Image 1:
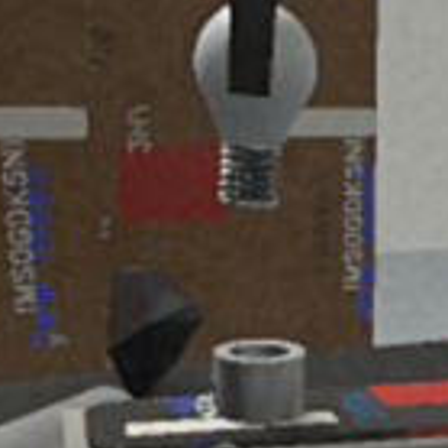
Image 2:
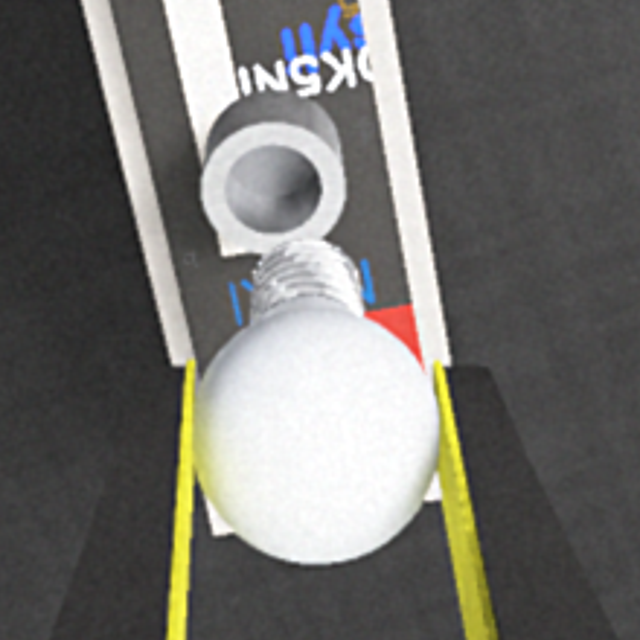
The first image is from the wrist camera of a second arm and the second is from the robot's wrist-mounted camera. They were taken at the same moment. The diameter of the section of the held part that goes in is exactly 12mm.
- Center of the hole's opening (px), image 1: (259, 350)
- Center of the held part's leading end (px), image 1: (248, 203)
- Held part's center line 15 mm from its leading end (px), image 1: (252, 125)
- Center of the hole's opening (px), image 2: (273, 190)
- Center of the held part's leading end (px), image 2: (305, 283)
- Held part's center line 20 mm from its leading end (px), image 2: (312, 393)
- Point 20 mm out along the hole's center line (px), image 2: (274, 259)
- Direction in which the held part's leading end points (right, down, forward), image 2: [0.00, -0.42, 0.91]
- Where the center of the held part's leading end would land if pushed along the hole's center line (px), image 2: (298, 177)
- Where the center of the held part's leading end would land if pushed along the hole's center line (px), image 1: (251, 347)

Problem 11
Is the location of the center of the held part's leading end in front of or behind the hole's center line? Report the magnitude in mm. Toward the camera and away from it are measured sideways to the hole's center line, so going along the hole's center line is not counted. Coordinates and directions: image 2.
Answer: 2 mm in front

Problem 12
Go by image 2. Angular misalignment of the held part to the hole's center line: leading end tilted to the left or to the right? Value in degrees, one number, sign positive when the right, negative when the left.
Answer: 0

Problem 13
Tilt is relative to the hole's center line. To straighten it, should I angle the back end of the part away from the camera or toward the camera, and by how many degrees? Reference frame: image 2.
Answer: Toward the camera, 5 degrees

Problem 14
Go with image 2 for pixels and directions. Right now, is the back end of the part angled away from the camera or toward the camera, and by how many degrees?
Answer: Away from the camera, 5 degrees

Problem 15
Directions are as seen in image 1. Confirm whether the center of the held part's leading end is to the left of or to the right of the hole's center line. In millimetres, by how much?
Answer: 2 mm left

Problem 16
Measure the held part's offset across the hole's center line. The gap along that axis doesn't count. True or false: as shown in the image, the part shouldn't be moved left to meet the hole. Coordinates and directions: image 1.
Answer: True

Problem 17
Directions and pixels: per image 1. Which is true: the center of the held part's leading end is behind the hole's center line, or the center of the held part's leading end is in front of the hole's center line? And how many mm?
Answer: 3 mm behind
